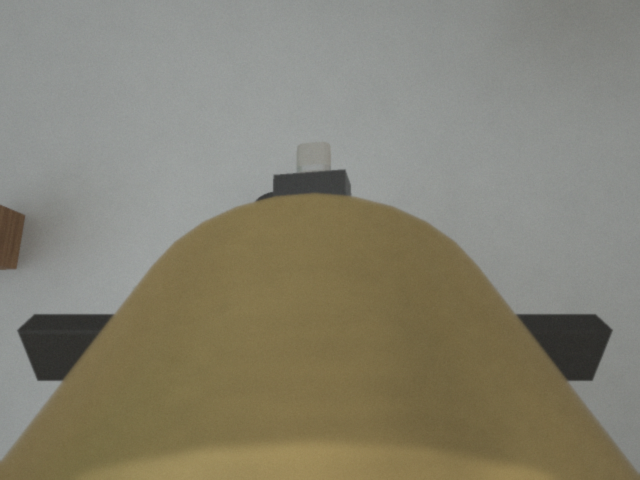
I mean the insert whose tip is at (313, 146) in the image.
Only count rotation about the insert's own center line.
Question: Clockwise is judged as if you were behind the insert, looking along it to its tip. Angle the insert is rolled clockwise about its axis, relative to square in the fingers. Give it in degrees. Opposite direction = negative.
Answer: -12

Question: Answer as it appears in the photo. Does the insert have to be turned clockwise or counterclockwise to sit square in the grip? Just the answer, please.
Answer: clockwise

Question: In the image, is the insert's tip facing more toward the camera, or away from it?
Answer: away

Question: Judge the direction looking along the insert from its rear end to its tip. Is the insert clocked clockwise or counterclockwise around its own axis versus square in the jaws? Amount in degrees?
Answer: 12 deg counterclockwise

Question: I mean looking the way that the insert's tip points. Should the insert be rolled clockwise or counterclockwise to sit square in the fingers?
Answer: clockwise
